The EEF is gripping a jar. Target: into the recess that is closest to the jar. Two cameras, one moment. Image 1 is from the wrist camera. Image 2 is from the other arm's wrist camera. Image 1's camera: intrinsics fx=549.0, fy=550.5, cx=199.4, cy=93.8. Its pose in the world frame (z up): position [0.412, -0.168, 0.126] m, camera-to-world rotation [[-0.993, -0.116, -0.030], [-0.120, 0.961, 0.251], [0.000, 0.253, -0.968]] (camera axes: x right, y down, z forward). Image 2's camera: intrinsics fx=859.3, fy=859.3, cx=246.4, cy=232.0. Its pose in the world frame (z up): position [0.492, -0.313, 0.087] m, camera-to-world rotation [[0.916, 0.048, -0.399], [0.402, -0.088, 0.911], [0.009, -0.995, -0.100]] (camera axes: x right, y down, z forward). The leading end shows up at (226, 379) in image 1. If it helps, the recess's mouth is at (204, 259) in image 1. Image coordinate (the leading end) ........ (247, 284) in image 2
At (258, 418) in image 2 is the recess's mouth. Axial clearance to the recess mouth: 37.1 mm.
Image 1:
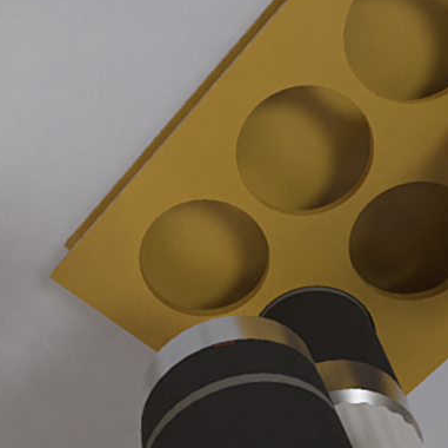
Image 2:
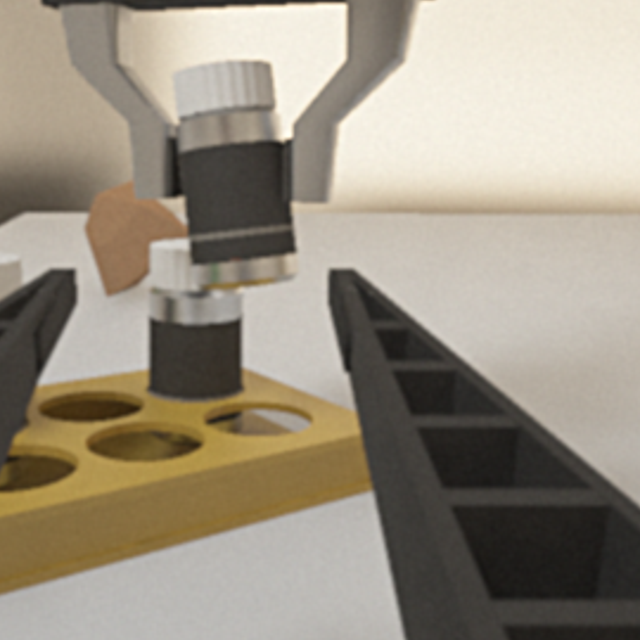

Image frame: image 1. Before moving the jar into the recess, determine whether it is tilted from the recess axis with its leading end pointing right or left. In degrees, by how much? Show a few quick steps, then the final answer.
Leading end at (226, 379)
10 mm back along its center line: (239, 432)
If it were straight, that would be at (229, 430)
The difference has a component of 9.7 px right
At about 6.69 px/mm, that's 9.7 / 6.69 = 1.4 mm
Its tail end leans asin(1.4 / 10) = 8° that way, so its leading end points left
Answer: 8 degrees left

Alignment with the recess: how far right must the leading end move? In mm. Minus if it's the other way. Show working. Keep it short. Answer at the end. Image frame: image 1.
Leading end at (226, 379), recess at (204, 259)
Gap along the axis ≈ 37.1 mm
Pushed straight in, it lands at (219, 259)
Its miss has a component of 14.6 px right
Scale that way ≈ 4.3 px/mm
Offset = 14.6 / 4.3 = 3.4 mm
Answer: -3.4

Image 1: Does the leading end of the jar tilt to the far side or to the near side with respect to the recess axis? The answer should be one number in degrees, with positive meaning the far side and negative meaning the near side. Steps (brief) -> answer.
Leading end at (226, 379)
10 mm back along its center line: (239, 432)
If it were straight, that would be at (229, 430)
The difference has a component of 3.5 px to the far side
At about 5.44 px/mm, that's 3.5 / 5.44 = 0.6 mm
Its tail end leans asin(0.6 / 10) = 3° that way, so its leading end points to the near side
Answer: -3
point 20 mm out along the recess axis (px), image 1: (205, 315)
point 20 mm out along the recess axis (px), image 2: (258, 347)
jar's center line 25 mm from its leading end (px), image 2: (236, 193)
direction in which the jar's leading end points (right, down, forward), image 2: [0.11, 0.99, 0.00]
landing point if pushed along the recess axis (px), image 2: (246, 417)

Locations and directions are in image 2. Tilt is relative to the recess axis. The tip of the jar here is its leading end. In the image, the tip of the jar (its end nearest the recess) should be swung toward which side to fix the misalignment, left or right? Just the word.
left
